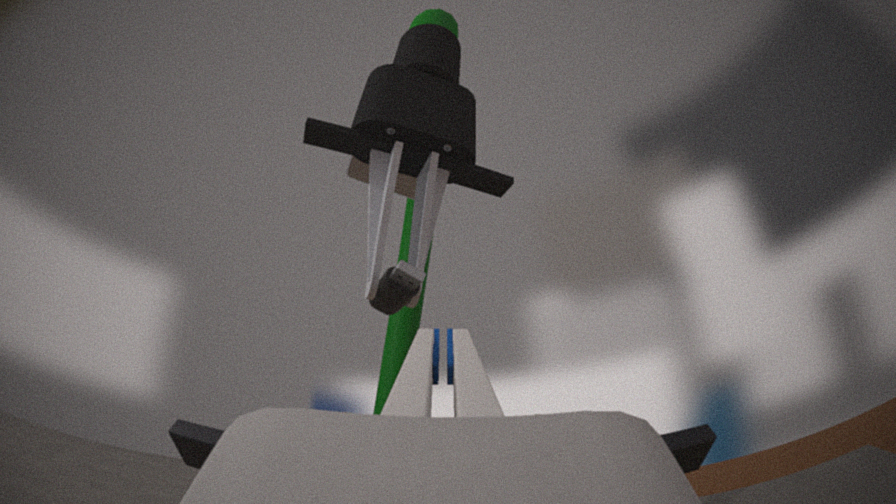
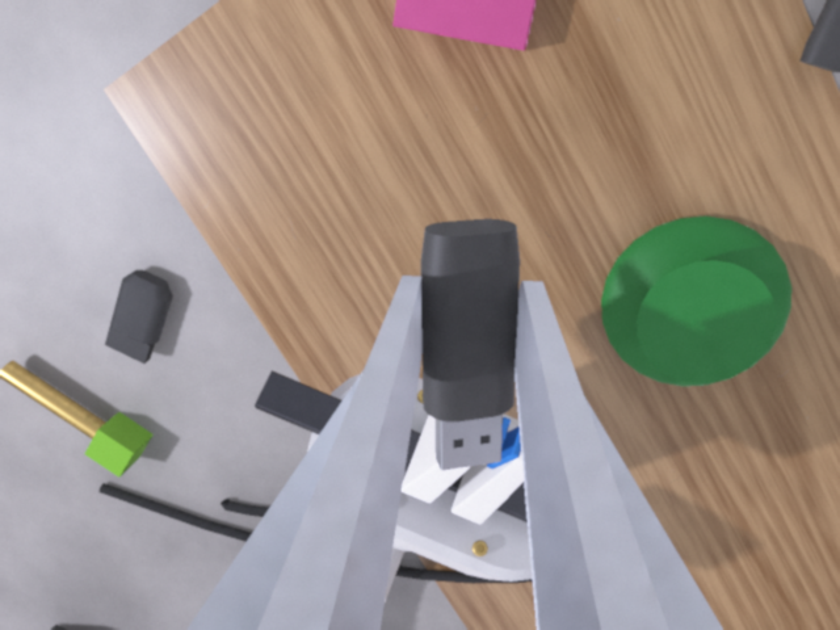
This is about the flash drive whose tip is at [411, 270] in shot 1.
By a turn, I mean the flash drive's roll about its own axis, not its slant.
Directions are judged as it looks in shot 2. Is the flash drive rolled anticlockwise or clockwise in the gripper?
Anticlockwise
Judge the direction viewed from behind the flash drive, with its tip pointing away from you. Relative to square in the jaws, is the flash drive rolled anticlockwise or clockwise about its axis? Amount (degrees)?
Anticlockwise, 17.5°
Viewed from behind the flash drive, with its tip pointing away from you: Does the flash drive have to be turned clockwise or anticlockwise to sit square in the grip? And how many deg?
Clockwise, 17.5°
